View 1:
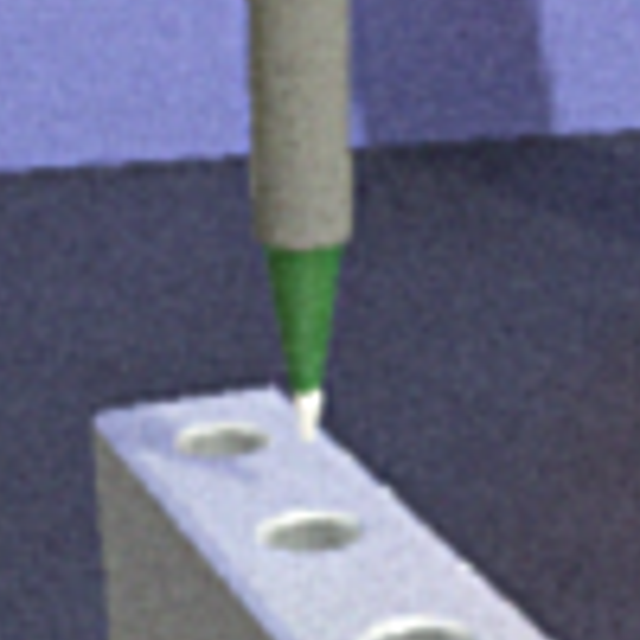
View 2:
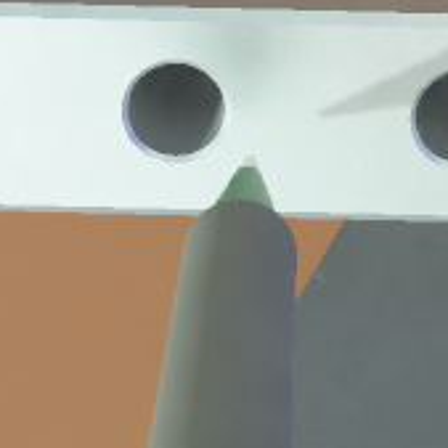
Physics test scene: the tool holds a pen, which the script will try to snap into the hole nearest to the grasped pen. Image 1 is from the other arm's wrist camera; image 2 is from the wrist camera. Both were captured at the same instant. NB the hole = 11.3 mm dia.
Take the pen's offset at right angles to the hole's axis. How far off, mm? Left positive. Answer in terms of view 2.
-8.2 mm
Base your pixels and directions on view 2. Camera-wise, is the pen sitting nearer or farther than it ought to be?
farther
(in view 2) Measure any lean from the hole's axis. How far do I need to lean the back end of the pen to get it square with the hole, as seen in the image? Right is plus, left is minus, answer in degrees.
3.8°
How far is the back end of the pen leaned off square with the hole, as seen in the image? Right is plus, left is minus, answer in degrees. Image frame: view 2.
-3.8°
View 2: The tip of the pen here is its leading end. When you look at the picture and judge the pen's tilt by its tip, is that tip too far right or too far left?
The tip is too far right.
